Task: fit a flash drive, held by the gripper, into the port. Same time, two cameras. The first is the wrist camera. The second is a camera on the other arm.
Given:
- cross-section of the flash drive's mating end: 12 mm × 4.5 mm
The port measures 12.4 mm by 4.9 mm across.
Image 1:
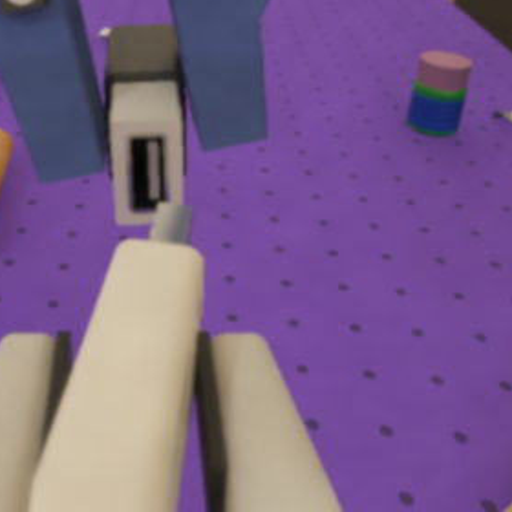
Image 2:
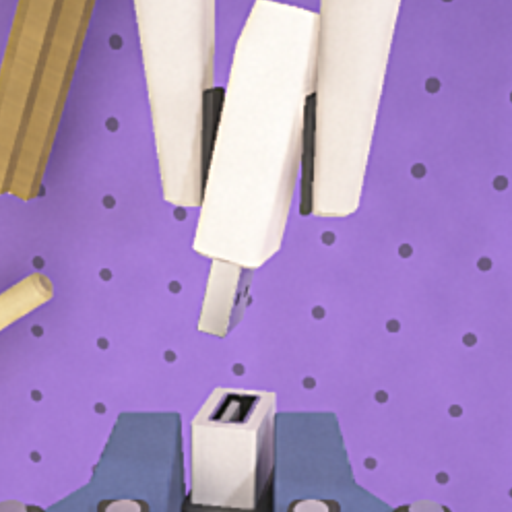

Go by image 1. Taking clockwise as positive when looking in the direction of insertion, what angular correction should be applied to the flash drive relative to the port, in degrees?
-2.3°
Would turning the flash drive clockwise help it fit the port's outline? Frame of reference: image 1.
No.
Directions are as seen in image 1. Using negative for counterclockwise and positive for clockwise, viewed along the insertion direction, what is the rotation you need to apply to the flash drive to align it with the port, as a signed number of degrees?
-2.3°
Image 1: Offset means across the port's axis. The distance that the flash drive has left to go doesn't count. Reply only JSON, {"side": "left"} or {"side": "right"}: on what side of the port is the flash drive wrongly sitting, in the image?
{"side": "right"}
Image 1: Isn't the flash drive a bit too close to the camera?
No
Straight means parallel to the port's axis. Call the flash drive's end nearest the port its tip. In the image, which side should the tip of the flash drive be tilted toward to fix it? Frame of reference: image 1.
Left
